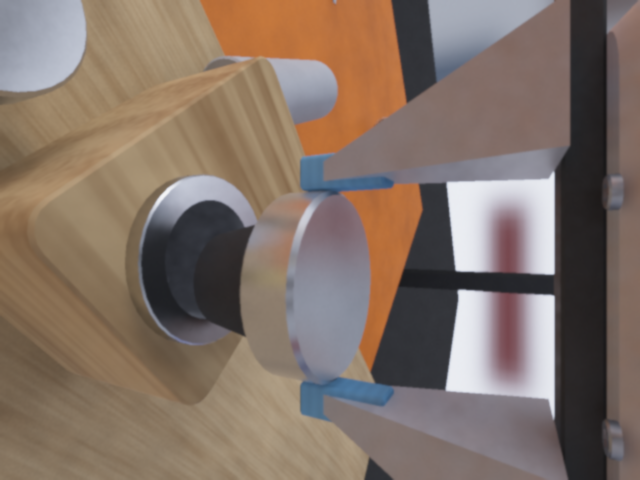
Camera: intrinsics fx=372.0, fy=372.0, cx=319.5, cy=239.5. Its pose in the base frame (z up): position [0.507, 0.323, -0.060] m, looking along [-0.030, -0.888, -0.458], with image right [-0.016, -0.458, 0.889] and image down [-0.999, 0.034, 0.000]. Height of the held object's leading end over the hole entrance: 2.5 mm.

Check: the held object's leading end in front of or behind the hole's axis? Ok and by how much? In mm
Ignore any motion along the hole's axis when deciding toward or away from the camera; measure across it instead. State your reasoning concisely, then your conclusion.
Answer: Leading end at [228, 278], hole at [213, 259]
Gap along the axis ≈ 2.5 mm
Pushed straight in, it lands at [221, 278]
Its miss has a component of 8.5 px away from the viewer
Scale that way ≈ 2.6 px/mm
Offset = 8.5 / 2.6 = 3.3 mm
=> 3.3 mm behind
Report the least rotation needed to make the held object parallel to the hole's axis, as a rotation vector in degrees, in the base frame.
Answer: [0, 0, 0]
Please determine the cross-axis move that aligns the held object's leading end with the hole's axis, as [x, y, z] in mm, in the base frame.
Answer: [5.4, 2.6, 0.0]
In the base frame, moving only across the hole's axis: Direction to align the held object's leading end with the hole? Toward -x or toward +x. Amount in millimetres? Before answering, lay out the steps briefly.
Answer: Move toward the bottom of the picture ≈ -5.0 mm, along [-0.99, 0.13, 0.00]
Move away from the viewer ≈ -3.3 mm, along [-0.13, -0.99, 0.00]
x: -5.0 × -0.99 + -3.3 × -0.13 = 5.4 mm
=> 5.4 mm +x
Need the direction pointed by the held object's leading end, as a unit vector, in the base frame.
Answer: [0.00, 0.00, -1.00]
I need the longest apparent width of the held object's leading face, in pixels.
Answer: 93
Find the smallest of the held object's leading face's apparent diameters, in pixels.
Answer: 62
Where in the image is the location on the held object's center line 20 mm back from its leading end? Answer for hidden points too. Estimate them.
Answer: [291, 282]
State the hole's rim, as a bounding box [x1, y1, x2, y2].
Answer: [165, 199, 250, 318]
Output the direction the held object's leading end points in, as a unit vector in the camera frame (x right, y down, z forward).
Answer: [-0.89, 0.00, 0.46]
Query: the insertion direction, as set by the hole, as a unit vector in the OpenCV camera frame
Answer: [-0.89, 0.00, 0.46]
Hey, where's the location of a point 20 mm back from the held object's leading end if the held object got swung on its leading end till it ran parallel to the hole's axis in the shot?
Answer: [291, 282]
